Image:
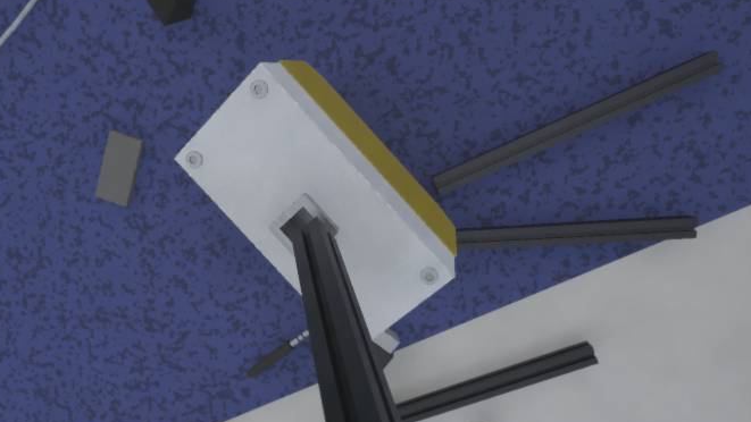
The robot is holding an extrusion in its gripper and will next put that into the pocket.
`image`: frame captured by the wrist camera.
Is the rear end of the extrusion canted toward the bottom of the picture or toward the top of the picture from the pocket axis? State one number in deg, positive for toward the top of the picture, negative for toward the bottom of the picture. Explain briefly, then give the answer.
Leading end at (313, 237)
50 mm back along its center line: (332, 308)
If it were straight, that would be at (275, 286)
The difference has a component of 19.5 px toward the bottom of the picture
At about 3.91 px/mm, that's 19.5 / 3.91 = 5.0 mm
Its rear end leans asin(5.0 / 50) = 6° that way, so its leading end points toward the top of the picture
Answer: -6
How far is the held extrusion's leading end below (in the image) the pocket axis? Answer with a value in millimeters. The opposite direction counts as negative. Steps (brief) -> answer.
Leading end at (313, 237), pocket at (302, 230)
Gap along the axis ≈ 7.7 mm
Pushed straight in, it lands at (317, 232)
Its miss has a component of 1.1 px toward the bottom of the picture
Scale that way ≈ 3.04 px/mm
Offset = 1.1 / 3.04 = 0.4 mm
Answer: +0.4
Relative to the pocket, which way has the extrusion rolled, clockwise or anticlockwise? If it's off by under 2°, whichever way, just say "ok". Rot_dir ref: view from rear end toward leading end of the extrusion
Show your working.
Across its leading end, its midline runs from (300, 247) to (326, 228)
Matched to the pocket, that would run from (301, 248) to (325, 226)
So it's rolled about 7° clockwise
Answer: Clockwise
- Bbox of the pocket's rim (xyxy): [279, 206, 326, 253]
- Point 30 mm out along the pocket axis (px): (281, 254)
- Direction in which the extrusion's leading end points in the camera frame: [0.00, -0.44, 0.90]
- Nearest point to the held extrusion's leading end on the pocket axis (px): (297, 235)
